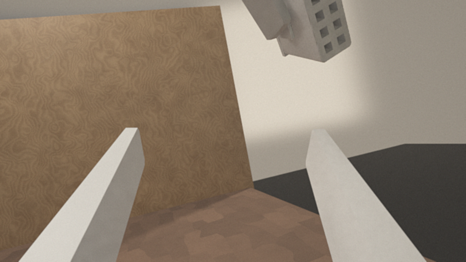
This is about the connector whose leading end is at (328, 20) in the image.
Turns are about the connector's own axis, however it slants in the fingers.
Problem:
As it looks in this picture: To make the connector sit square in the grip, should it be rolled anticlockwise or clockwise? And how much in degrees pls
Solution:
14.2 degrees clockwise

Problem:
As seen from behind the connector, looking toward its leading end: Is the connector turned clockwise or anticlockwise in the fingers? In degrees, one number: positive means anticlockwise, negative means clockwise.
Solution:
-14.2

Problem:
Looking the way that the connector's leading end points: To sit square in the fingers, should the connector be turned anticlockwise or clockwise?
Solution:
Anticlockwise

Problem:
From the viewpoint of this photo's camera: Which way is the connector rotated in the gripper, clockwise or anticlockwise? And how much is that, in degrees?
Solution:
14.2 degrees anticlockwise
